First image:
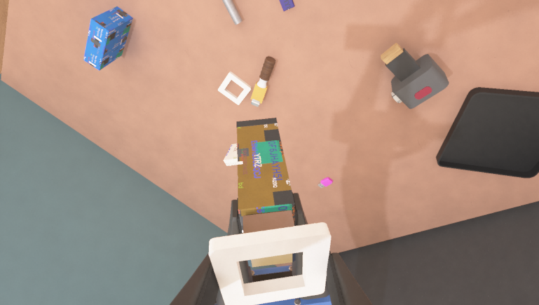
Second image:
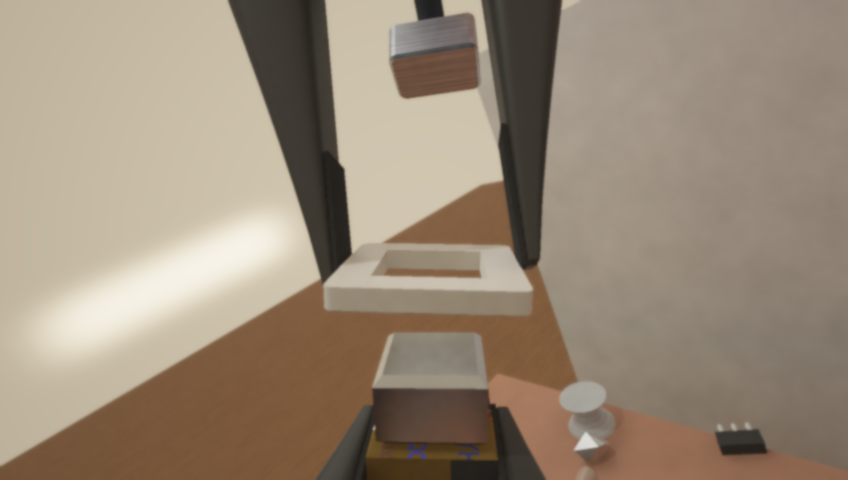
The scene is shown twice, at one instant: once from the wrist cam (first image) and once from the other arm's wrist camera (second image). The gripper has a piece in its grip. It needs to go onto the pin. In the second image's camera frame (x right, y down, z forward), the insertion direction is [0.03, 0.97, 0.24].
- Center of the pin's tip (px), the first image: (271, 253)
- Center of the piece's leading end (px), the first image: (271, 262)
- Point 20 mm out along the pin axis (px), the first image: (276, 294)
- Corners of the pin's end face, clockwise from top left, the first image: (248, 244), (292, 239), (292, 262), (252, 267)
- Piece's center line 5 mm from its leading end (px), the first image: (273, 273)
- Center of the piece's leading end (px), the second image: (431, 282)
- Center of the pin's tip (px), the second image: (431, 351)
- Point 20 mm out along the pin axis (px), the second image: (429, 272)
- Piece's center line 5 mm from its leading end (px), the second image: (431, 264)
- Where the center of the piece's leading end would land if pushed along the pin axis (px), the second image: (432, 326)
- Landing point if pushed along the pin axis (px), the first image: (268, 237)
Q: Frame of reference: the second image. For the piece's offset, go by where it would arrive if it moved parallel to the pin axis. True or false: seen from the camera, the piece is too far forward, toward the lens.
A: False
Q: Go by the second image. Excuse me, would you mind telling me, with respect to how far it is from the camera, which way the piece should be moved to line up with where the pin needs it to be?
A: Nearer the camera
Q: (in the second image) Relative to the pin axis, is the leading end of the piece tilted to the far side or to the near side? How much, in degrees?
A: 2.1 degrees to the near side
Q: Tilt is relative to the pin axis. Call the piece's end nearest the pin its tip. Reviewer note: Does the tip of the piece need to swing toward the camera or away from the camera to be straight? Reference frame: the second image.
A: The tip needs to swing 2.1° away from the camera.
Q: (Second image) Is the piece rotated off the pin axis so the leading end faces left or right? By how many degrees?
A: 2.0 degrees left
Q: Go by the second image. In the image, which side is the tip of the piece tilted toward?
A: Left
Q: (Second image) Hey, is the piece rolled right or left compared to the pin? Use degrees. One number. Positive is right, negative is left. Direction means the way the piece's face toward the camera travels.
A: 0.0
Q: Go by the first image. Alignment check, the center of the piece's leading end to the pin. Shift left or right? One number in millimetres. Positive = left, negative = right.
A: -0.3
